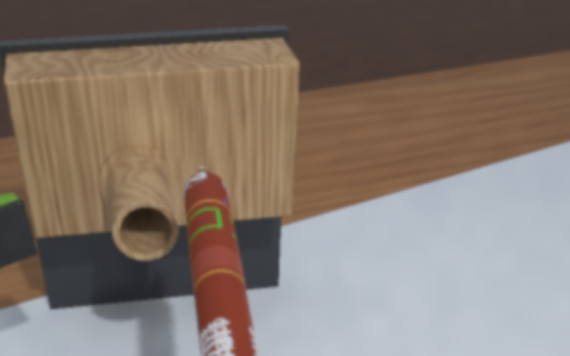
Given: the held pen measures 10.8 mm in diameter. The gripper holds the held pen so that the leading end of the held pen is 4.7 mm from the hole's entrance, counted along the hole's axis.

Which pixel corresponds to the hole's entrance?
[145, 232]

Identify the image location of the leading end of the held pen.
[201, 168]

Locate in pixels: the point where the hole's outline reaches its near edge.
[138, 208]

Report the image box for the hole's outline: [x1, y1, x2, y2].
[119, 207, 171, 255]

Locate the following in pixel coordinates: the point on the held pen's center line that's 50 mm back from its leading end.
[217, 272]

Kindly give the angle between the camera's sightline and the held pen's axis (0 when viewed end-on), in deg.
25 deg

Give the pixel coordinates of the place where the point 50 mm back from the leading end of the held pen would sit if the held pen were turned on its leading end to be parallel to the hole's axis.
[235, 269]

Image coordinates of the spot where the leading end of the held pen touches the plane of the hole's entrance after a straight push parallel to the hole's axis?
[199, 160]

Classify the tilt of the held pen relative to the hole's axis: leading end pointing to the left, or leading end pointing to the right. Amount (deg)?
right, 5 deg

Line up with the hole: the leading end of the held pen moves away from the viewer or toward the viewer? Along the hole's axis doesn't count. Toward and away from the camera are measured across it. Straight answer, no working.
away

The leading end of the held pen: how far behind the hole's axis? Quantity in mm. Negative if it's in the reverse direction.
-16
